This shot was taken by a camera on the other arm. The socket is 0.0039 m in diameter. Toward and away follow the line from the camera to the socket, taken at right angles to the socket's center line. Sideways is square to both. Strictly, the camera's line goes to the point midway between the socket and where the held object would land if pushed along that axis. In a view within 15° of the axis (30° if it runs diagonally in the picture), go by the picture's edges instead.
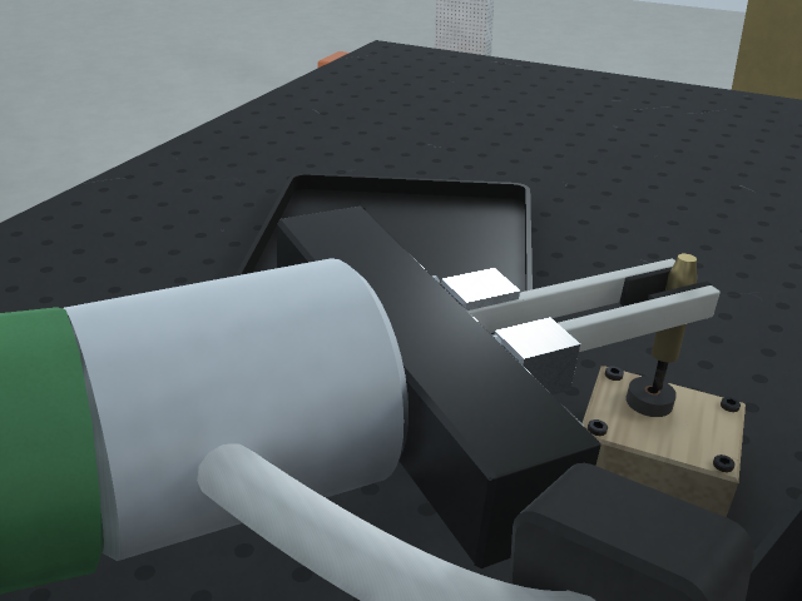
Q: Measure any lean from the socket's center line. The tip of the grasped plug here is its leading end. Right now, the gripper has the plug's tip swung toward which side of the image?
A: Right
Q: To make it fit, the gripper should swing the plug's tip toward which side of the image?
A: Left
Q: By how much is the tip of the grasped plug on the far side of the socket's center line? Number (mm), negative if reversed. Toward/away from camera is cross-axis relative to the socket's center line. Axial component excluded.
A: 0
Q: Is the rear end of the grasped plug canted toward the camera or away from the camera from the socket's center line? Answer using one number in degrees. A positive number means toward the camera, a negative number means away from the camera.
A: -2
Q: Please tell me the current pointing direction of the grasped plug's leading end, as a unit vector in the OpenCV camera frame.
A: [-0.06, 0.87, 0.49]
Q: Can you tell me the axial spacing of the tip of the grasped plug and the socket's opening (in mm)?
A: 1 mm
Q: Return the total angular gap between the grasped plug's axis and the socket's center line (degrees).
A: 3°
